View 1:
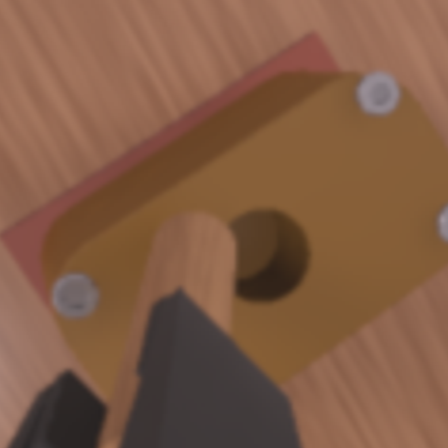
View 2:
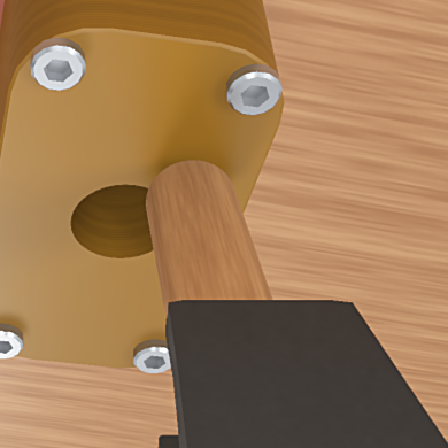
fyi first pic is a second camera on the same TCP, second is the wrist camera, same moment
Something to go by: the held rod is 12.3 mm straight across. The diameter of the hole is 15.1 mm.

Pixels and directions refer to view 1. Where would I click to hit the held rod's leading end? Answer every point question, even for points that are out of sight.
x=194, y=247
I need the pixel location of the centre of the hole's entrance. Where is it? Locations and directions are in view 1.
x=263, y=256
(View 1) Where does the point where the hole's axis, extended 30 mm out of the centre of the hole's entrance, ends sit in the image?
x=320, y=295
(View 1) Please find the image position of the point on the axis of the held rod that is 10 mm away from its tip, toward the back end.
x=190, y=273
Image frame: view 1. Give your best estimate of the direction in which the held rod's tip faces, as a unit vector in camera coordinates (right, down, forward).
[-0.03, -0.12, 0.99]
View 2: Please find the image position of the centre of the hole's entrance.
x=122, y=222
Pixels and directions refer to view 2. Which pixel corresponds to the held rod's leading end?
x=189, y=197
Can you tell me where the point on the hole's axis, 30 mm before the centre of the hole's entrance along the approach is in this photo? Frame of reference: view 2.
x=132, y=391
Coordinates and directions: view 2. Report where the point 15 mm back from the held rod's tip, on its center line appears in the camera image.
x=202, y=247
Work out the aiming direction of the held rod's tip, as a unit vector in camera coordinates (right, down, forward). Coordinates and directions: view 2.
[0.00, -0.49, 0.87]
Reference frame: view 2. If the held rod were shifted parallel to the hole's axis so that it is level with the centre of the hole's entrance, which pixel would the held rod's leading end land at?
x=188, y=189
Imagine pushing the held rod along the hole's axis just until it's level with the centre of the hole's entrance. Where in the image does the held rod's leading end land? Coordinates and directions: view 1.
x=192, y=245
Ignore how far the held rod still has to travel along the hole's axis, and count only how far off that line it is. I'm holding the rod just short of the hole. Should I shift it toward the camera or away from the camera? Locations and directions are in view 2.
I should shift it away from the camera.
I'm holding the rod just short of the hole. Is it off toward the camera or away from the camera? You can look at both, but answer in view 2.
It's off toward the camera.
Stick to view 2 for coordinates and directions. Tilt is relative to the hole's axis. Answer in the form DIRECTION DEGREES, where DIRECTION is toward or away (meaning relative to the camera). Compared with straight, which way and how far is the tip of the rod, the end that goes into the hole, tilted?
away 18.7
